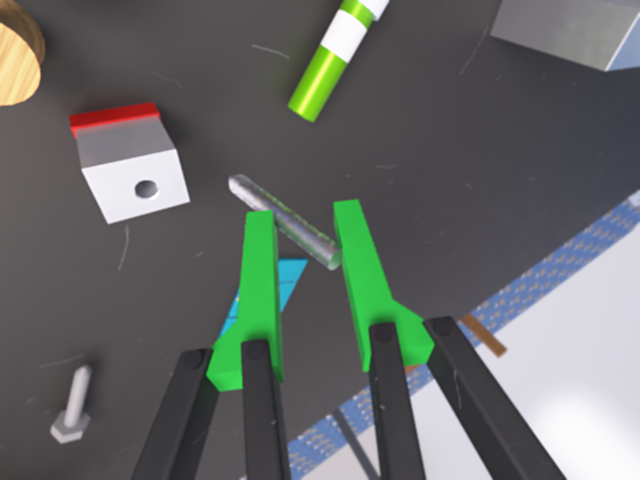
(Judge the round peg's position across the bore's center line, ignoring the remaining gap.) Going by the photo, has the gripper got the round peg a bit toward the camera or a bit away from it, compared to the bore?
A bit toward the camera, 2.2 mm.
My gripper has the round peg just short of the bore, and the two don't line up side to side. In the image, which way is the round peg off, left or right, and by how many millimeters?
Right, 32.0 mm
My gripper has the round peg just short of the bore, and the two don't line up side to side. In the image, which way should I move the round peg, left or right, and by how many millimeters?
Left, 32.0 mm
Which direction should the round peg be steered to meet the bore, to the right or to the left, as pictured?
It should be steered to the left.
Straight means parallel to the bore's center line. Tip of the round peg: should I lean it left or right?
Right.
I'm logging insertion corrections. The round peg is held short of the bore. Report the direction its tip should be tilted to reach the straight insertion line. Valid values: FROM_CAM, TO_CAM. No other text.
FROM_CAM
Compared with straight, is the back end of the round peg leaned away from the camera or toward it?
Away from the camera
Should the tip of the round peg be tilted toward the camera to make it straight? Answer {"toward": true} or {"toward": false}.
{"toward": false}
